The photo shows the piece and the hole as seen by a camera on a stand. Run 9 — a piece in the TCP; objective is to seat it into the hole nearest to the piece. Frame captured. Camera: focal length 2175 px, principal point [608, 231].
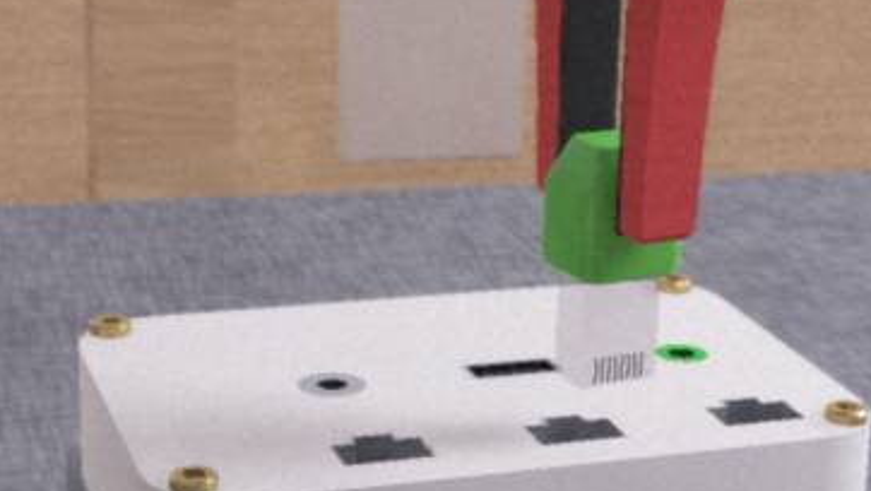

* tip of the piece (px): [604, 376]
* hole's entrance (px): [575, 431]
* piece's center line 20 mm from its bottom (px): [611, 230]
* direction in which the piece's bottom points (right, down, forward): [-0.05, 0.96, 0.27]
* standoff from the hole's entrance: 8.5 mm
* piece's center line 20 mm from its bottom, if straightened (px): [612, 231]
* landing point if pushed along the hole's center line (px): [601, 435]
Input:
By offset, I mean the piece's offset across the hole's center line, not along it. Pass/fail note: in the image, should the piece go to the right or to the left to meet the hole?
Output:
To the left
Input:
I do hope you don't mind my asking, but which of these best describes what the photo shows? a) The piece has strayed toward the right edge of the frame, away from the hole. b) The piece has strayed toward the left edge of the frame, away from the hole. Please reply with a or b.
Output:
a
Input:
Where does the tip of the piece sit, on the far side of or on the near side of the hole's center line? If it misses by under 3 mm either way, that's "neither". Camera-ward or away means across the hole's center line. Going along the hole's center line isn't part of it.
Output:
neither
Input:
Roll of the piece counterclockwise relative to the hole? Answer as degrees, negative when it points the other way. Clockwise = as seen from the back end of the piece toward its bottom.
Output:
+9
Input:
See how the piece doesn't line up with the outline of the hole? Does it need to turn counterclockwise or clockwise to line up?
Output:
clockwise
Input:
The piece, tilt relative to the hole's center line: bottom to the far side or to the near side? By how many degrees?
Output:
near side, 1°
